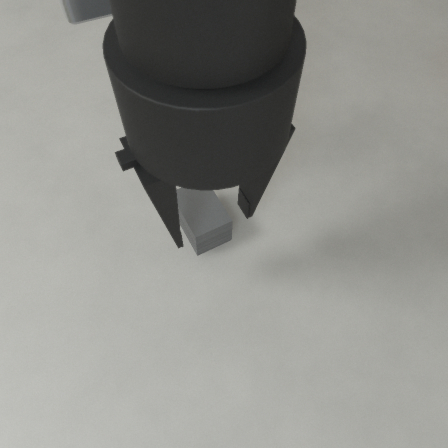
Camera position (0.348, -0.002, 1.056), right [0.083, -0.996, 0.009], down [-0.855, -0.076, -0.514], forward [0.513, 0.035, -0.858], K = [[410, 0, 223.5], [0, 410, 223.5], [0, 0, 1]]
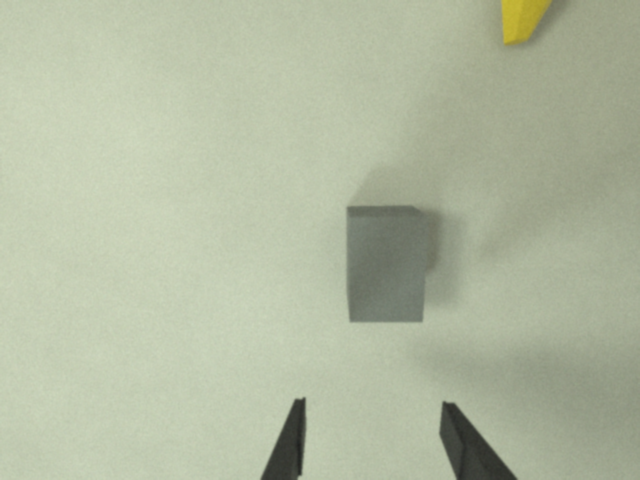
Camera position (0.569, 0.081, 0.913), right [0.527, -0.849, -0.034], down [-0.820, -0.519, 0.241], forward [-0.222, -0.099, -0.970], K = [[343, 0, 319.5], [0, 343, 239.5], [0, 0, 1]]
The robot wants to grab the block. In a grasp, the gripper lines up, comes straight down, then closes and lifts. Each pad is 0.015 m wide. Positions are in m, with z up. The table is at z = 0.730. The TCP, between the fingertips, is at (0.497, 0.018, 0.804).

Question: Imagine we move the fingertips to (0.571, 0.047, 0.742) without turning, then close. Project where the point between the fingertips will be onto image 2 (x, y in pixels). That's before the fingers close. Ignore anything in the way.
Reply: (391, 189)

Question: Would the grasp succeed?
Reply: No
